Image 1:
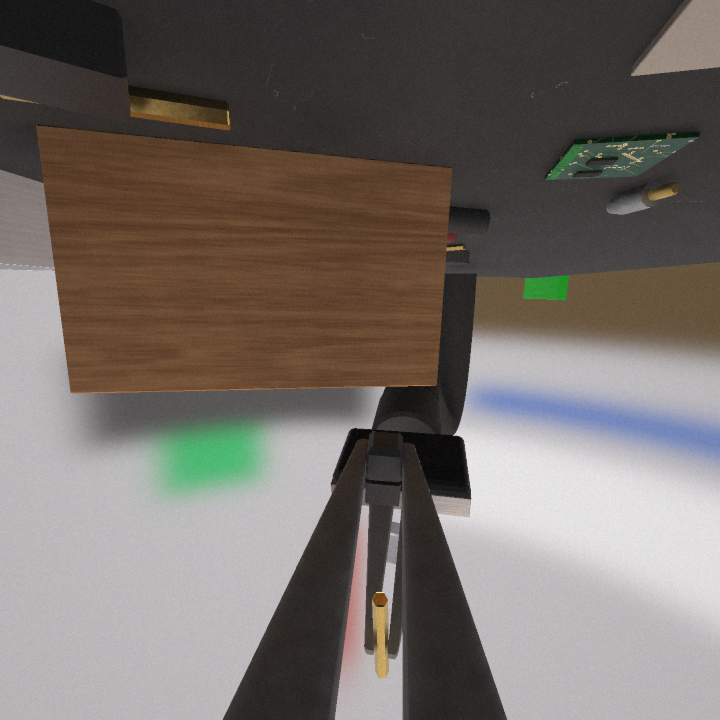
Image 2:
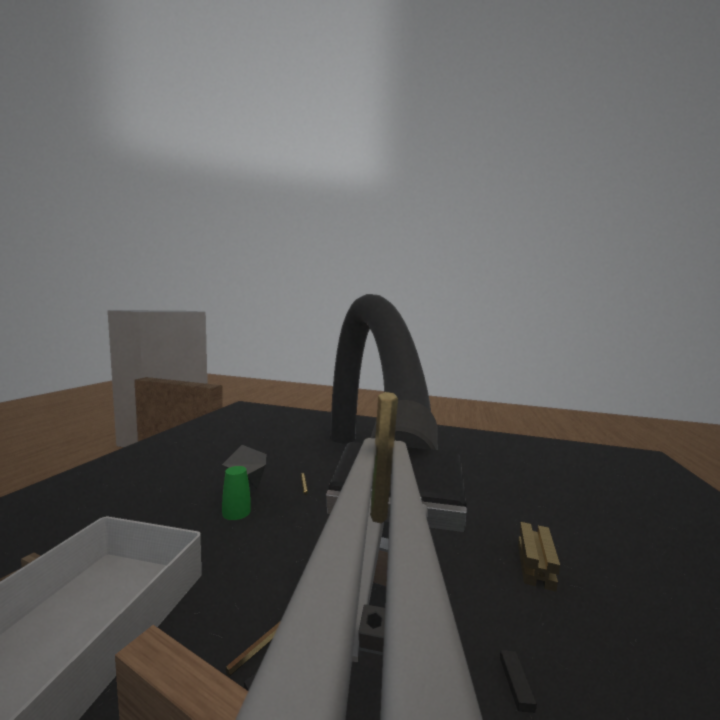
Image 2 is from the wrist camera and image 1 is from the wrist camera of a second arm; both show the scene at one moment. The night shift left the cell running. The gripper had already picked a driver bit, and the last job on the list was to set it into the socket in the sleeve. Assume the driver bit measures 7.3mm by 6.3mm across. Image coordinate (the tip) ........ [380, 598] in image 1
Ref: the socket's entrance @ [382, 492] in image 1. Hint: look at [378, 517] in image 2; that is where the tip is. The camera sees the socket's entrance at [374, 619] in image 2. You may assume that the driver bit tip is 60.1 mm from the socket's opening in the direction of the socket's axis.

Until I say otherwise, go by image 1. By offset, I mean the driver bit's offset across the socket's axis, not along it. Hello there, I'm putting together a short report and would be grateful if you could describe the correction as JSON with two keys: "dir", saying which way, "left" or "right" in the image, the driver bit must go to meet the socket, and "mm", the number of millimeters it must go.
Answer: {"dir": "left", "mm": 2}

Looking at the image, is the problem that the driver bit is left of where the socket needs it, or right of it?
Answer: It's right of it.

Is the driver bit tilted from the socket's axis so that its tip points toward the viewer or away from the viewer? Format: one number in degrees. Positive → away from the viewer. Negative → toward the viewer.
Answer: -2

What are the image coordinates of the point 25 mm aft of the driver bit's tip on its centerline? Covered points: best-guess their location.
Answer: [380, 633]

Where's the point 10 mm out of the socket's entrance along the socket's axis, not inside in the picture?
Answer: [381, 512]

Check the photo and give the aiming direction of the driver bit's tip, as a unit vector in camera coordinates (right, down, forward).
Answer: [-0.04, -0.92, -0.39]

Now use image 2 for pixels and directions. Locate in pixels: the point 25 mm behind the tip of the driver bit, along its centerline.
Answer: [382, 468]

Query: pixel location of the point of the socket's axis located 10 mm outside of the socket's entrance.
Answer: [374, 604]

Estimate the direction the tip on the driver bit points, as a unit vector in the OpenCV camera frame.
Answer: [-0.04, 0.93, 0.36]

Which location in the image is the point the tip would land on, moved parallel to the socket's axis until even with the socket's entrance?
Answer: [378, 620]

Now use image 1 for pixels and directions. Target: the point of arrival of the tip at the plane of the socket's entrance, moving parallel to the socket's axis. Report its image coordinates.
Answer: [387, 492]
